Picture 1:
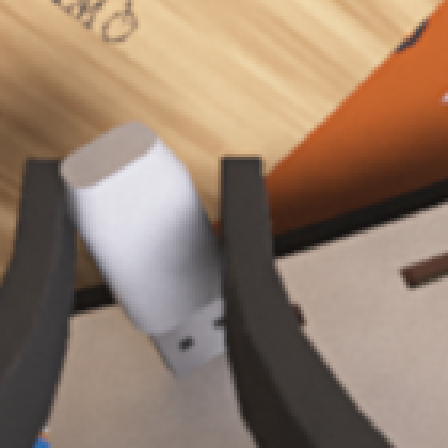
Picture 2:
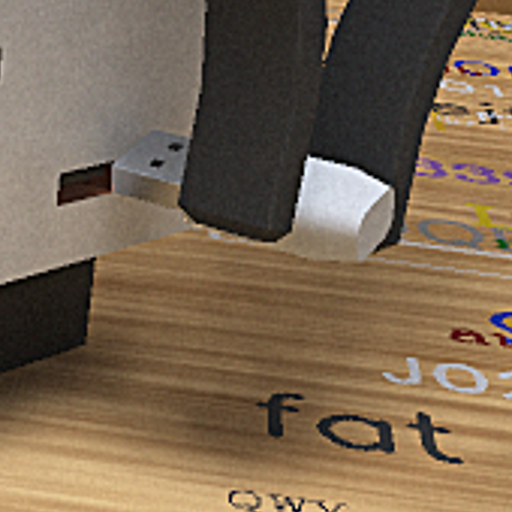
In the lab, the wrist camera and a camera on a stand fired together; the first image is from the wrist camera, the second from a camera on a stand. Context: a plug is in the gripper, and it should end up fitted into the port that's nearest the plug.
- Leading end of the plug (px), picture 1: [208, 348]
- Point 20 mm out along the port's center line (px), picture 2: [198, 222]
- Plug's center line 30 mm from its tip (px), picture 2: [321, 210]
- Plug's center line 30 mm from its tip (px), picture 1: [131, 201]
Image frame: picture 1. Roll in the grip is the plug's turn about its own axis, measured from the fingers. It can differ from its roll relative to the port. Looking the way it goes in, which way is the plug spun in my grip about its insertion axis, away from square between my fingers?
Counterclockwise
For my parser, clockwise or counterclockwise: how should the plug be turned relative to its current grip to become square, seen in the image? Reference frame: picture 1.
clockwise
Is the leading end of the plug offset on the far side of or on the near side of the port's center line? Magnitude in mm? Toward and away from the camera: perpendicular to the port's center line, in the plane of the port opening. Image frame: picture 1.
Near side, 3.4 mm
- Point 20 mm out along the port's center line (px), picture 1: [238, 226]
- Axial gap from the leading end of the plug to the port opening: 1.8 mm
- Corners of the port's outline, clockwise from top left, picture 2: [59, 173], [115, 160], [111, 192], [56, 206]
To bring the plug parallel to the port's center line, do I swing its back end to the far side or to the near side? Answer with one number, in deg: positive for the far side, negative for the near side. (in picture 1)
1
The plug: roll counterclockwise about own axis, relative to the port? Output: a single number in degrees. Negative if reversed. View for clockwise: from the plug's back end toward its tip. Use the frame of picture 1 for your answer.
16
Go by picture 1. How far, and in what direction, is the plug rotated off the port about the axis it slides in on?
16 degrees counterclockwise
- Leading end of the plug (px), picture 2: [132, 159]
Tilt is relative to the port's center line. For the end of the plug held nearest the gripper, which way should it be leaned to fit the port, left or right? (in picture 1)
right
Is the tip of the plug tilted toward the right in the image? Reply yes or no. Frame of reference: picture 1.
yes
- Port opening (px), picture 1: [260, 326]
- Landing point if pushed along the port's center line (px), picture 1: [210, 356]
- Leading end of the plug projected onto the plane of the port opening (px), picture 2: [122, 156]
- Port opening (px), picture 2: [86, 183]
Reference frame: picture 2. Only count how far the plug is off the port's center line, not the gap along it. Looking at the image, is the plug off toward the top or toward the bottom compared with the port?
It's off toward the top of the image.
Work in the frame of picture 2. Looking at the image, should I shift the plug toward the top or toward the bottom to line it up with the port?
Shift it toward the bottom of the image.
